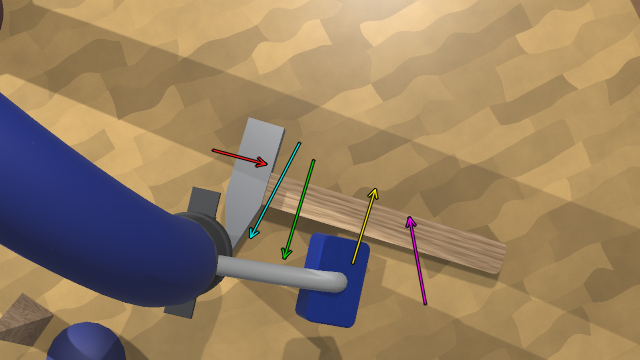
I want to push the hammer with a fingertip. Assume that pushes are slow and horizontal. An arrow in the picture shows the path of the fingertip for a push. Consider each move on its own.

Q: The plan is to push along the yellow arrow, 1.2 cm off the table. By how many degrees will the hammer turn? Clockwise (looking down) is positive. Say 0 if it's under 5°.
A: -28

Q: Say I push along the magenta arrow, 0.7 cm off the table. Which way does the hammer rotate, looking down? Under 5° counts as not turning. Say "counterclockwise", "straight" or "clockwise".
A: counterclockwise
